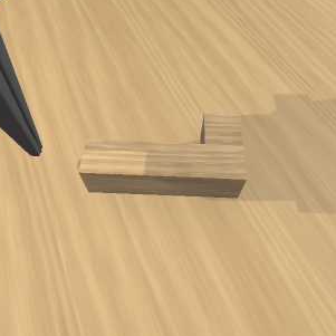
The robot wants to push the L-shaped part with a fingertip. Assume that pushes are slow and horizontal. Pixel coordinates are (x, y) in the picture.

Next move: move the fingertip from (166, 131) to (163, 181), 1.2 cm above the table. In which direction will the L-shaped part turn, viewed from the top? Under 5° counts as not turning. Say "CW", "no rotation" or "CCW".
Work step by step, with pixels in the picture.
In the picture, it goes mostly down.
The center of mass is at (176, 163).
The push's line passes left of the center of mass.
Pushing down, left of the center of mass, turns it counterclockwise.
Answer: CCW
